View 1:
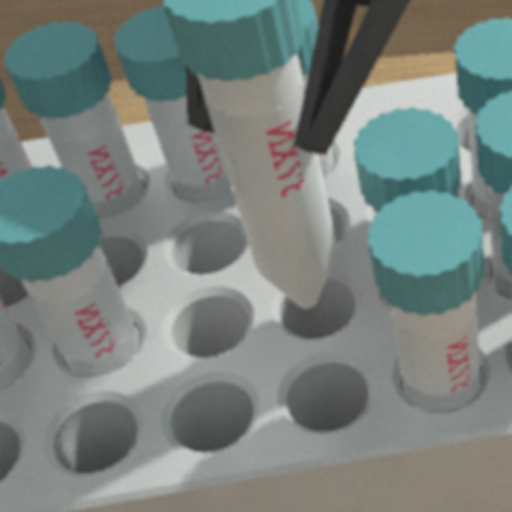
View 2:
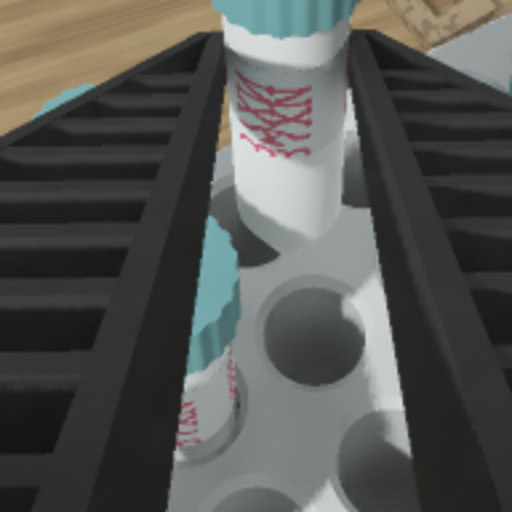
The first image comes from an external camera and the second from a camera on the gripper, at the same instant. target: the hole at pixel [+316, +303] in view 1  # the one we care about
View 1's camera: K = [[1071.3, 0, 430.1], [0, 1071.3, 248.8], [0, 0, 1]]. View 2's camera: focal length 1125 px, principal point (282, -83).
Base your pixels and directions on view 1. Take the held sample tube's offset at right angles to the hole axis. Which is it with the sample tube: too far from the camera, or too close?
Too close to the camera, 9.6 mm.
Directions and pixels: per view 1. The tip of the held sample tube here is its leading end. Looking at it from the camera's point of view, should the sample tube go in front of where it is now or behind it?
behind
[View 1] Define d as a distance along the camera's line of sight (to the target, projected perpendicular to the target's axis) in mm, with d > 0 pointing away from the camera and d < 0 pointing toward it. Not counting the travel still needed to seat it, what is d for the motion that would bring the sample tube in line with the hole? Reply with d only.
9.6
